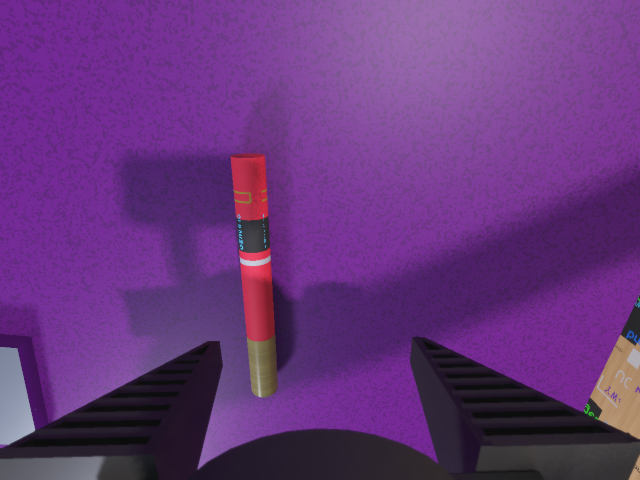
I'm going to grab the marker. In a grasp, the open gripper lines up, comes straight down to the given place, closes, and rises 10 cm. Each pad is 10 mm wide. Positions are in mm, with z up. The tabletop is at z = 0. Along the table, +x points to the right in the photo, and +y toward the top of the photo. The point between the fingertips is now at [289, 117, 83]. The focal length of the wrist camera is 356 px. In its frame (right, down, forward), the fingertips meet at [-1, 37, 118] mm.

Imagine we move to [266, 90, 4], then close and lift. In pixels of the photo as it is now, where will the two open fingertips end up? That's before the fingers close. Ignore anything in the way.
[217, 302] and [328, 300]

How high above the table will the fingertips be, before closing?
4 mm

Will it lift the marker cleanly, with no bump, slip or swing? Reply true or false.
true
